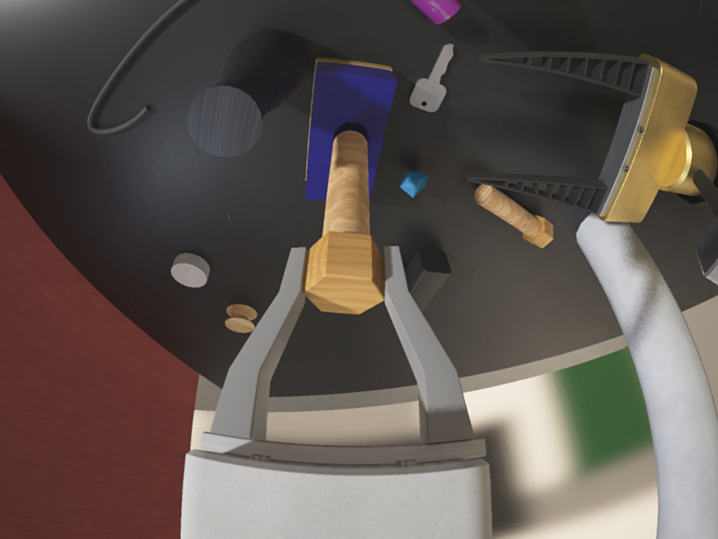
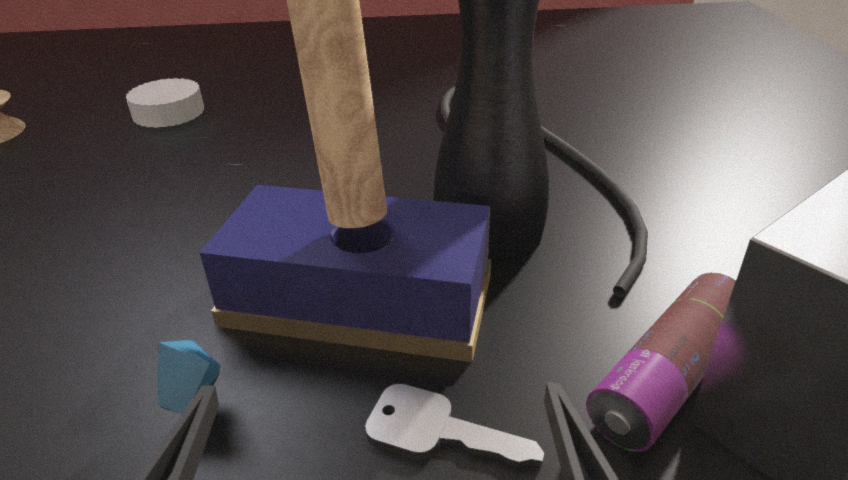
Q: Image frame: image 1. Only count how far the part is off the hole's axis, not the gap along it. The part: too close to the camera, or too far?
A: Too far
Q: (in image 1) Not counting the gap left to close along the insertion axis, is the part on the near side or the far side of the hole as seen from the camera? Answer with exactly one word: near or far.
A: far
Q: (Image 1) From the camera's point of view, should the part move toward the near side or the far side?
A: Toward the near side.
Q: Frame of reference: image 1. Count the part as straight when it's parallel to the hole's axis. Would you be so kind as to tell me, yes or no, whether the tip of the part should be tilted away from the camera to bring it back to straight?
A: Yes
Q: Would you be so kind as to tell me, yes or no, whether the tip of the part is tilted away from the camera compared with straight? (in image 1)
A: No
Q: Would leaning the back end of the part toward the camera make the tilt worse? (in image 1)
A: No
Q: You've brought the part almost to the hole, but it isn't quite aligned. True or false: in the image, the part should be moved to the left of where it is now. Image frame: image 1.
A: False
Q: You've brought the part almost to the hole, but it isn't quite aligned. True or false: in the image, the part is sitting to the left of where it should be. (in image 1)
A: True
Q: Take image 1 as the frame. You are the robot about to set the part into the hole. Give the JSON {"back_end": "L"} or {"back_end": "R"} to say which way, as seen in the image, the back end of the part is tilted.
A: {"back_end": "L"}
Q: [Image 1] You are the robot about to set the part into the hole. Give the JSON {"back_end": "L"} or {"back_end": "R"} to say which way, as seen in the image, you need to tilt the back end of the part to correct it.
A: {"back_end": "R"}
